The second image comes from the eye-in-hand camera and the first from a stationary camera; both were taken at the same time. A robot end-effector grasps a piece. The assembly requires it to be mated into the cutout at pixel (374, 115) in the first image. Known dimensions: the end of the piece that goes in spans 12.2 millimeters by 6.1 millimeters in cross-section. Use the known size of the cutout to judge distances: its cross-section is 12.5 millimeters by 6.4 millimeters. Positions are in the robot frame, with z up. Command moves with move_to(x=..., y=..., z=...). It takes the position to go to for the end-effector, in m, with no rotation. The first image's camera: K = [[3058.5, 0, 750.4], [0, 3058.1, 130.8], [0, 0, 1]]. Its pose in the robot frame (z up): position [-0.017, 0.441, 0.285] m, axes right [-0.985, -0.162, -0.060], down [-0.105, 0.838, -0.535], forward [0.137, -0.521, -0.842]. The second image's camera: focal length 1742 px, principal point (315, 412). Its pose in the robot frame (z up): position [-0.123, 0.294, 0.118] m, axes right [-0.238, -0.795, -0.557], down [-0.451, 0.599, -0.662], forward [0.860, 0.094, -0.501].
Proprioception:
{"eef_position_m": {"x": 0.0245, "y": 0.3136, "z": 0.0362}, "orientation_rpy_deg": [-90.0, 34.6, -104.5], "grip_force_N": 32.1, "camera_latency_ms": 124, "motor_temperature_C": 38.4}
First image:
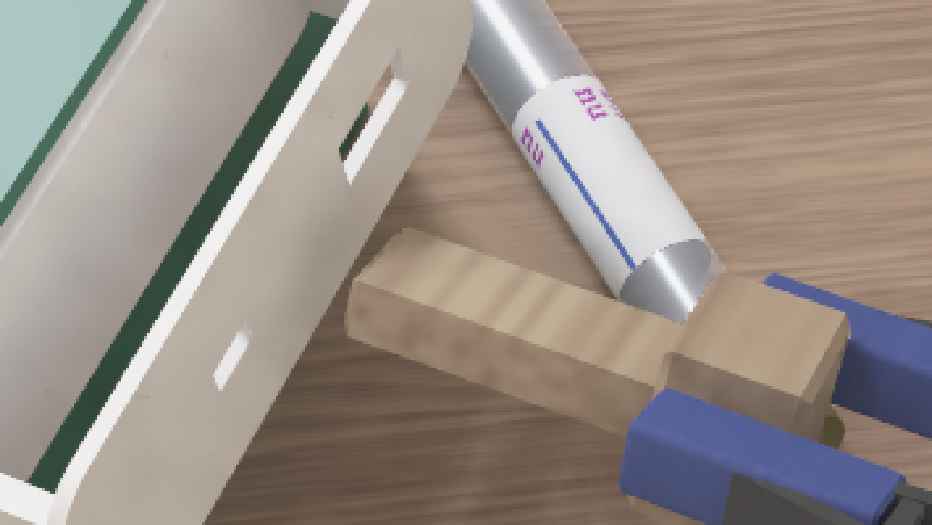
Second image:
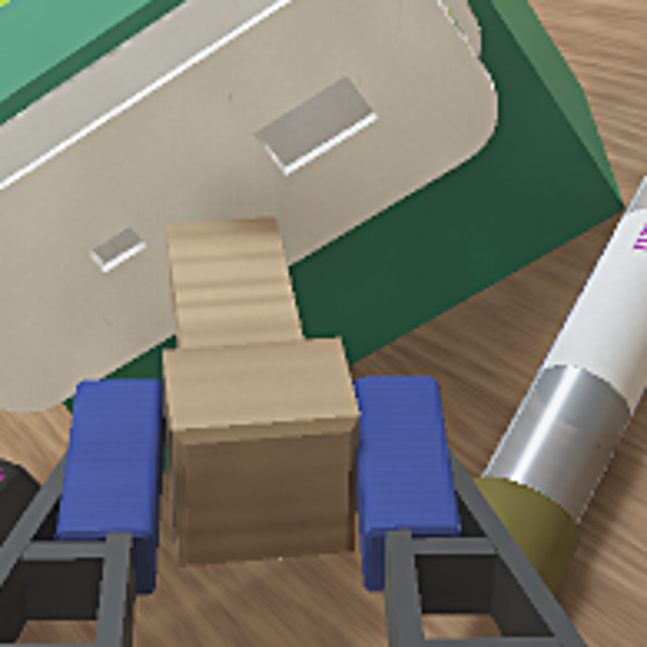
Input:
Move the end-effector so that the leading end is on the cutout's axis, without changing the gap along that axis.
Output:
move_to(x=0.0208, y=0.2992, z=0.0388)
